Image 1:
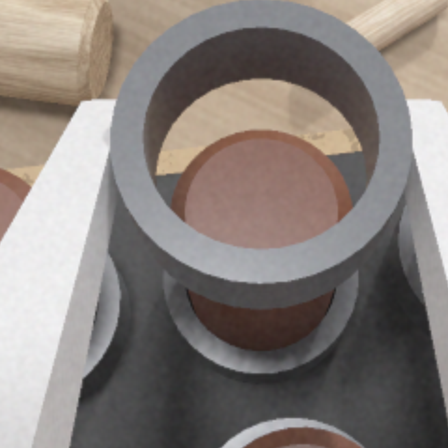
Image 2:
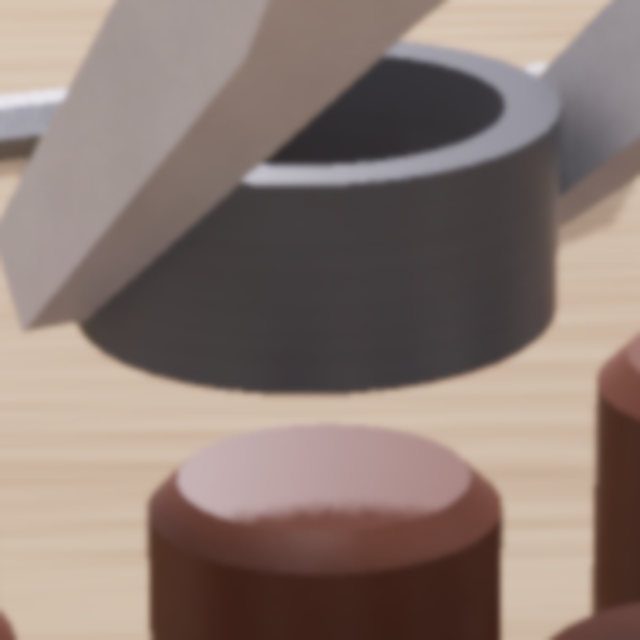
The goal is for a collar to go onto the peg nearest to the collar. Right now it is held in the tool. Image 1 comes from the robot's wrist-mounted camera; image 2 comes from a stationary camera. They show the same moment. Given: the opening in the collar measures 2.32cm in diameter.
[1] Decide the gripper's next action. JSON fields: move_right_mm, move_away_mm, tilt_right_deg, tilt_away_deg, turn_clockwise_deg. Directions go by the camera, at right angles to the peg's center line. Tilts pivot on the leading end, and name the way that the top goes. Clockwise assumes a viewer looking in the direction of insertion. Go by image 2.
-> {"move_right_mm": 0.5, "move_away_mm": -0.8, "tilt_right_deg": 0, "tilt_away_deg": 0, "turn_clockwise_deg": 0}
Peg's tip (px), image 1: (261, 210)
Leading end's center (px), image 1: (261, 175)
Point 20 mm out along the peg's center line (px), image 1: (262, 154)
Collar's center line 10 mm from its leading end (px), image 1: (261, 144)
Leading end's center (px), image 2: (314, 312)
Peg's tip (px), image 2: (323, 475)
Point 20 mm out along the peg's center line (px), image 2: (322, 169)
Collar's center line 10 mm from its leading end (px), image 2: (313, 157)
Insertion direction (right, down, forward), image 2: [0.05, 0.91, 0.42]
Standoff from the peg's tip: 10.5 mm
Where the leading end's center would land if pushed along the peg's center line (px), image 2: (315, 471)
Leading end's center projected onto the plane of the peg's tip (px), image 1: (261, 203)
